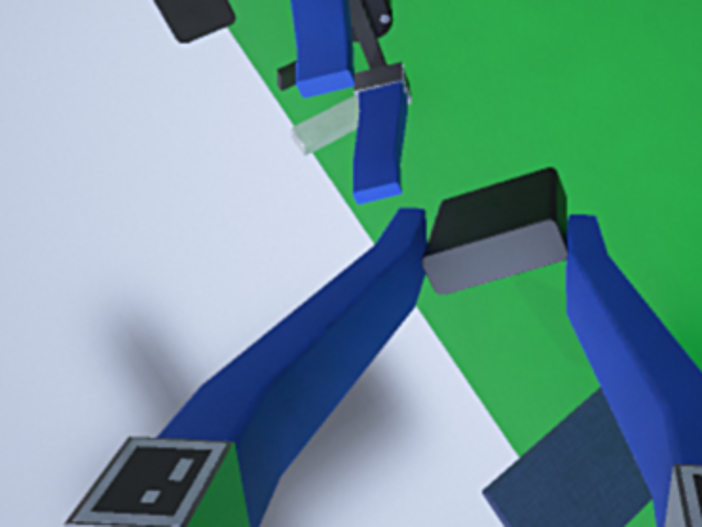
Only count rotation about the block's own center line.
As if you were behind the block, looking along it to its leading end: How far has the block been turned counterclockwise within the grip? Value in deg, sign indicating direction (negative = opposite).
+21
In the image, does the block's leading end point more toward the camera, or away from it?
away
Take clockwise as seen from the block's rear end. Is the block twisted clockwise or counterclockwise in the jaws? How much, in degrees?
counterclockwise, 21°
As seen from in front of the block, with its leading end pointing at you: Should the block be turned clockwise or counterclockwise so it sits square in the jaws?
counterclockwise
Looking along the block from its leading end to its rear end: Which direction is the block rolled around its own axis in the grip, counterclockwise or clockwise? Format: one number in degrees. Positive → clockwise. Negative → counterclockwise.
+21
